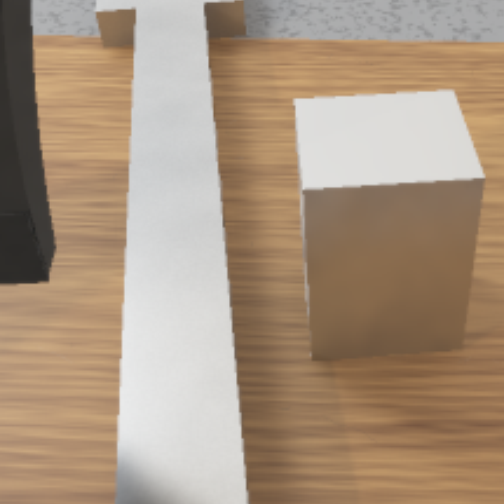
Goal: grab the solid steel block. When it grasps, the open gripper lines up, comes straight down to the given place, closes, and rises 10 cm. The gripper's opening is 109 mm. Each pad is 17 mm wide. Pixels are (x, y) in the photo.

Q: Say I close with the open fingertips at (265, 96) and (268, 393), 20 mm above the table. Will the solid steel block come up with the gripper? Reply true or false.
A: false
